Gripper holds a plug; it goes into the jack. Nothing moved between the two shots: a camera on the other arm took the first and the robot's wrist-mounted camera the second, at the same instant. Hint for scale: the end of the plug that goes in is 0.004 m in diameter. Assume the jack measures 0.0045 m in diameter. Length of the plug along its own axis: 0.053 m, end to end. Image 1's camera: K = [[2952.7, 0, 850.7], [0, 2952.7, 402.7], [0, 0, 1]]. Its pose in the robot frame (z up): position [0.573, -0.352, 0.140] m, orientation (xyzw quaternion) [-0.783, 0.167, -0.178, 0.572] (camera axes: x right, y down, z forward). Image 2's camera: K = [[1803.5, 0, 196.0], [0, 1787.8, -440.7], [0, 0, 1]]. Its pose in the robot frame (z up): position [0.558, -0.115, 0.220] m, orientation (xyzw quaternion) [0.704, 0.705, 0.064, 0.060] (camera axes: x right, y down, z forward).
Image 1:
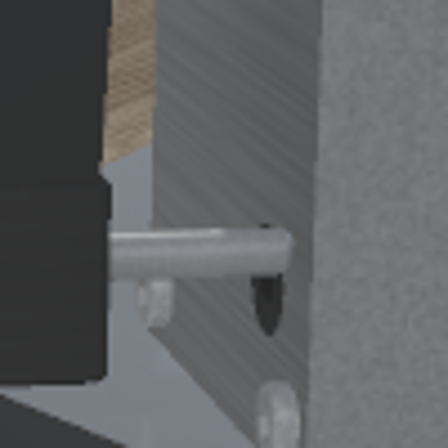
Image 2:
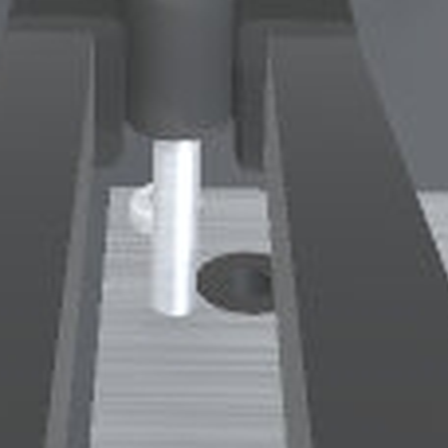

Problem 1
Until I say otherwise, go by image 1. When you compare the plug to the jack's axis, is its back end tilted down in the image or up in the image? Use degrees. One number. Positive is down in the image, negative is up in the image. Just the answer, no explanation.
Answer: 0
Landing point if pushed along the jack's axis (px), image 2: (173,310)
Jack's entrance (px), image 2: (249,282)
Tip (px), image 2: (173,308)
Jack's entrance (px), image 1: (267,280)
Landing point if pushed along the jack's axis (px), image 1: (291,250)
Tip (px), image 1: (289,250)

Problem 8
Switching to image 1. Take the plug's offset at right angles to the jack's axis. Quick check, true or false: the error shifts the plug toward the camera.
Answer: True
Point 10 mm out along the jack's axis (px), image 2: (252,180)
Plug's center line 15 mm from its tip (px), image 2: (177,148)
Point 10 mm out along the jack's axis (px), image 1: (153,284)
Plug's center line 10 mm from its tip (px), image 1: (172,254)
